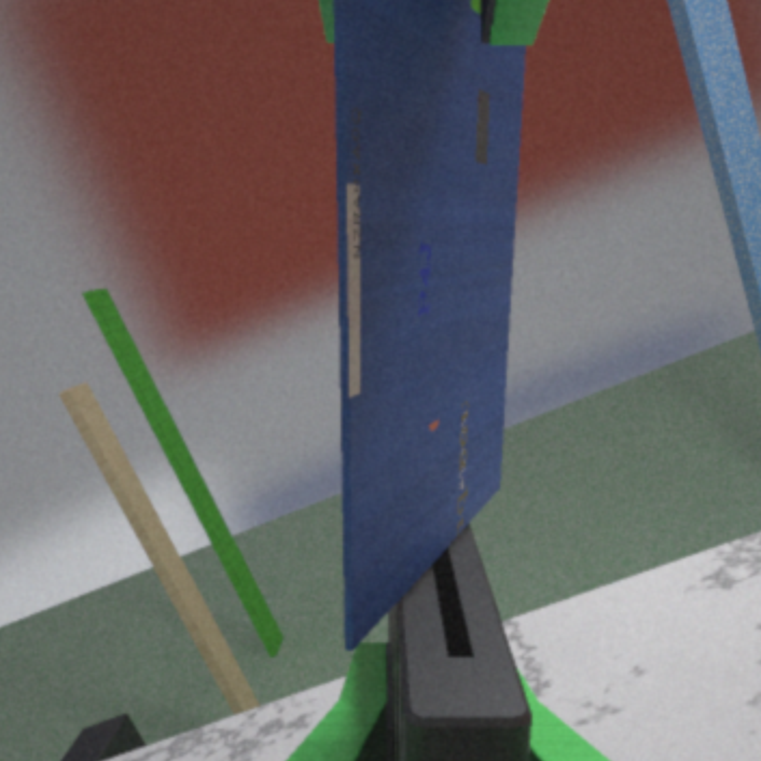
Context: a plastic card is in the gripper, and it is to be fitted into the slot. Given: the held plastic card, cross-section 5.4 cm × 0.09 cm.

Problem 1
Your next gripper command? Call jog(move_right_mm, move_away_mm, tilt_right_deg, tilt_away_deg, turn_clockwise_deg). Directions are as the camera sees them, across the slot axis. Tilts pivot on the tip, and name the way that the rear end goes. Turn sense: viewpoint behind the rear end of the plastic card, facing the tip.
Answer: jog(-0.3, 3.2, 0, 0, -24)
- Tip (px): (440, 551)
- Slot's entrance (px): (438, 546)
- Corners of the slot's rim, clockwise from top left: (417, 481), (432, 481), (474, 657), (447, 657)
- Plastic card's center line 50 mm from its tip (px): (454, 108)
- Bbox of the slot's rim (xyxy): [417, 481, 474, 657]
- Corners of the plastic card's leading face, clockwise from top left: (492, 491), (497, 492), (359, 646), (350, 644)
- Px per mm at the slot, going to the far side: 2.9
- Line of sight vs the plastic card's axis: 67°
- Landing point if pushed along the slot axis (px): (440, 556)
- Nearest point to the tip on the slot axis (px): (438, 541)
